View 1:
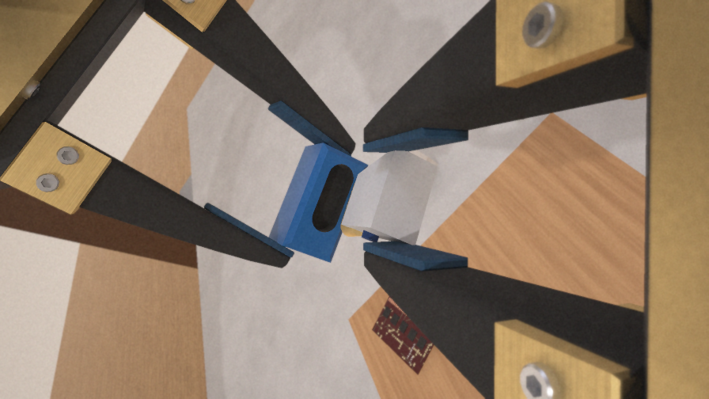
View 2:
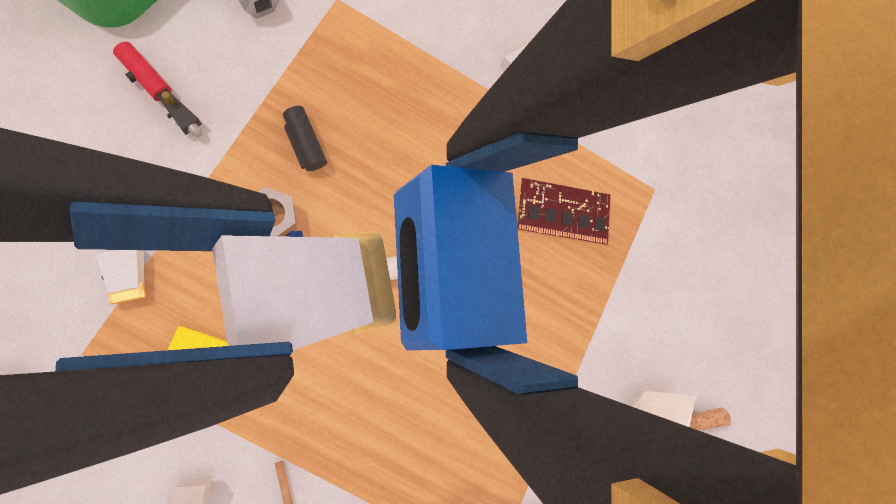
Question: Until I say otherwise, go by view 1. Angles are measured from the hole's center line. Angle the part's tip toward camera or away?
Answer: toward

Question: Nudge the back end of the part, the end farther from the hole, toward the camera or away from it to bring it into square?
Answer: Away from it

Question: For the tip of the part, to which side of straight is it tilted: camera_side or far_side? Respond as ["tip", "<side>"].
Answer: ["tip", "far_side"]

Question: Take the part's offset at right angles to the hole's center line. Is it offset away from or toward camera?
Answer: Away

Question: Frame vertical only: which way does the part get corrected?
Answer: Toward the top

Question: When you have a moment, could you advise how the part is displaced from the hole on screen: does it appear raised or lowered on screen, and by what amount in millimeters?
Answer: Lowered, 1.7 mm

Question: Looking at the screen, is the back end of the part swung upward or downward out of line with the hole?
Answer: upward

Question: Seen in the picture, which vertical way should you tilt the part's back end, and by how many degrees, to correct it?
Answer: Down, 9°

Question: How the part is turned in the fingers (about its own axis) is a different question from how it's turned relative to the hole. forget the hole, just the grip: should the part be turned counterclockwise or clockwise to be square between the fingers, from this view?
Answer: counterclockwise

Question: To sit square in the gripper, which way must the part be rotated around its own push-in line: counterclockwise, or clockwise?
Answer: It must be rotated counterclockwise, by 23 degrees.
